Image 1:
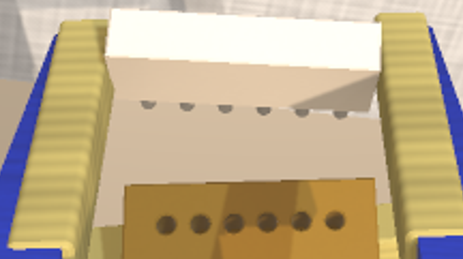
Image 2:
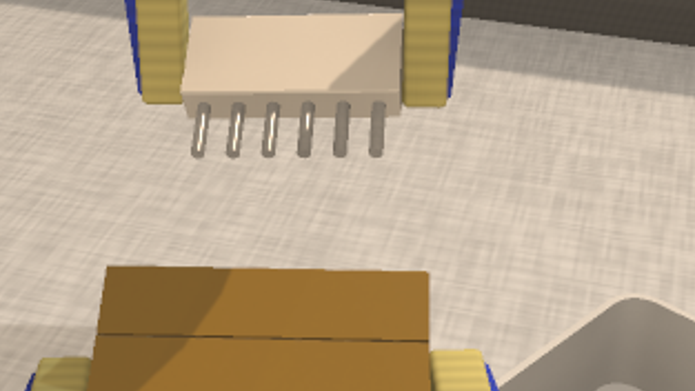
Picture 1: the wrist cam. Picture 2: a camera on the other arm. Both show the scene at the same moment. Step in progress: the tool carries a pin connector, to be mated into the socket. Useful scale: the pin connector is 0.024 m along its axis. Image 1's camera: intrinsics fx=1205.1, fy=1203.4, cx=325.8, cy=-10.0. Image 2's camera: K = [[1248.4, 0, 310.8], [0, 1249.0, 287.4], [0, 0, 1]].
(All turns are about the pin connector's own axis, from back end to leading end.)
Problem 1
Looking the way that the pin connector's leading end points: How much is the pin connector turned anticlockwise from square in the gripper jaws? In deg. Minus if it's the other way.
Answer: -4
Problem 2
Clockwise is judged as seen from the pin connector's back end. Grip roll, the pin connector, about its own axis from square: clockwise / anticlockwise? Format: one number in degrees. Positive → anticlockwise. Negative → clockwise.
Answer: -4
